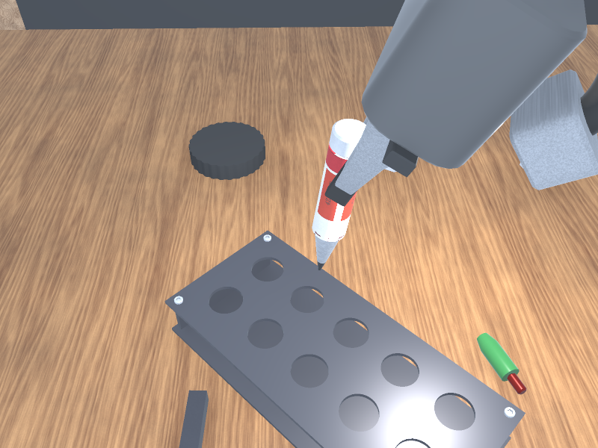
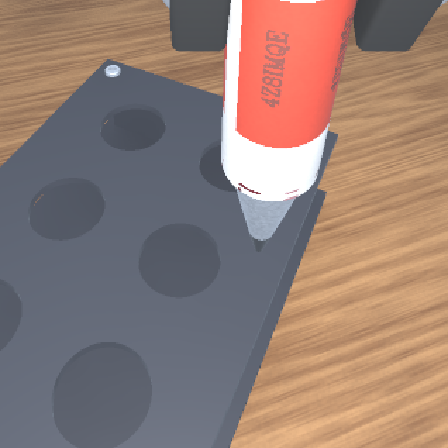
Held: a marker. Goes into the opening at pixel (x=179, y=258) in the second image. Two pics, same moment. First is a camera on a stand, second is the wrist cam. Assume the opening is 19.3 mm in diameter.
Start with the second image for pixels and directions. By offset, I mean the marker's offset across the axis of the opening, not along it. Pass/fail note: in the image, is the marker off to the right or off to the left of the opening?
Off to the right
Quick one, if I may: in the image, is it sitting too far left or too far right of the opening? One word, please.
right
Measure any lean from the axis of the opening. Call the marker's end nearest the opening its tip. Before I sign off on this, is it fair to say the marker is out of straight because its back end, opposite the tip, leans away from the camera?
No
